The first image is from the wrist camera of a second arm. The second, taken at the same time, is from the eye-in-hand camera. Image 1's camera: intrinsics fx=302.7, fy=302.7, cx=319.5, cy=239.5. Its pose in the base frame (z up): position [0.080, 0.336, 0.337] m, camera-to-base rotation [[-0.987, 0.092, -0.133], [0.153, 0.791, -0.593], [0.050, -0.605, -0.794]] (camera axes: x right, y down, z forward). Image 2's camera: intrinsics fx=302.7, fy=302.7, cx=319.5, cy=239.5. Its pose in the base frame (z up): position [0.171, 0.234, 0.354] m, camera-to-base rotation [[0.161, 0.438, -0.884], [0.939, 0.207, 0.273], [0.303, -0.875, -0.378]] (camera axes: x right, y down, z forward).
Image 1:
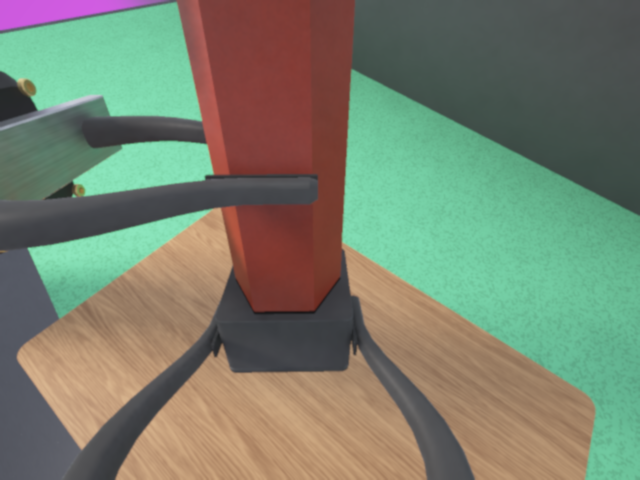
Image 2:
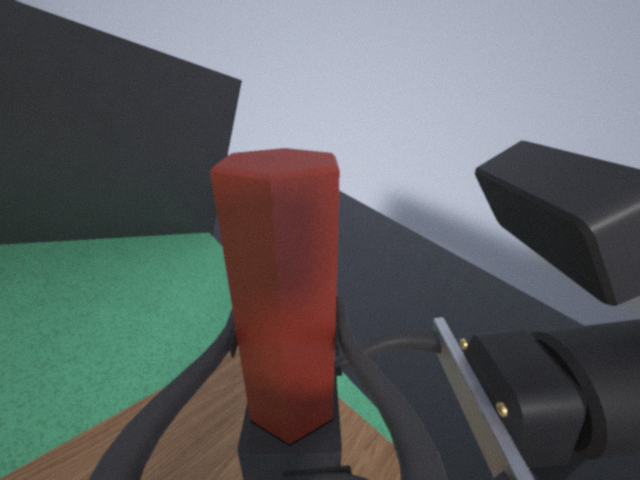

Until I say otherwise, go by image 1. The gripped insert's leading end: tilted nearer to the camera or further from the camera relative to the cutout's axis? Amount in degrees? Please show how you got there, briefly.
If it were straight, the gripped insert would be seen about 48° from end-on
It's seen about 48° from end-on
Its rear end leans 48 - 48 = 0°
Answer: 0°
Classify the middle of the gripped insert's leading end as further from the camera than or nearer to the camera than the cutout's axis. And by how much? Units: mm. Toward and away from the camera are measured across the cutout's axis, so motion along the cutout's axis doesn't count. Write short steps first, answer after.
Image 1: leading end at (288, 278), cutout at (288, 278)
Image 2: leading end at (293, 399), cutout at (293, 399)
Let g be the gap along the axis, d the offset away from image 1's camera, and s the offset to the right in image 1
s ≈ 0.0 mm
In image 1 it looks 0.1 mm out along the axis: 0.74 g + 0.67 d = 0.1
In image 2 it looks 0.0 mm across the axis (right is positive): -1.0 d - 0.01 s = 0.0
Solving: g = 0.1 mm, d = 0.0 mm
Answer: 0.0 mm
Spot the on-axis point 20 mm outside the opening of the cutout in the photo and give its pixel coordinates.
(284, 236)
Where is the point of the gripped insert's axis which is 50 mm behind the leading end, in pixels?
(278, 152)
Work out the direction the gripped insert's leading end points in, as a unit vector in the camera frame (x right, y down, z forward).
[0.00, 0.82, 0.57]
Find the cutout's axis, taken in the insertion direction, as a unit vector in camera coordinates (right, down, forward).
[0.00, 0.82, 0.57]
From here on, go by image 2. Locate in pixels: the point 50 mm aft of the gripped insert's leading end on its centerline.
(288, 314)
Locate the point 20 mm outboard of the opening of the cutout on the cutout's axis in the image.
(291, 368)
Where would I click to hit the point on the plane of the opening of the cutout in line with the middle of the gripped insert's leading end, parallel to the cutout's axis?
(293, 399)
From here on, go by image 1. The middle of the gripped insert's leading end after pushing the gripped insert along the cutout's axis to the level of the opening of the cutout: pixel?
(288, 278)
